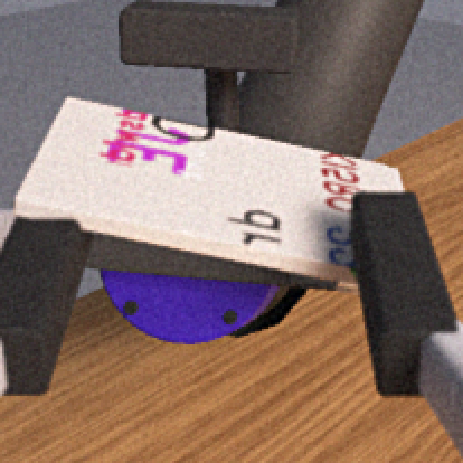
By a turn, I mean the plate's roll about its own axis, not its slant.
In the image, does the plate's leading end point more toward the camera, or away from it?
away

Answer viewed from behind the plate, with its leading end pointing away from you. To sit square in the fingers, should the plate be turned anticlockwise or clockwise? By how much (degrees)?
13 deg anticlockwise
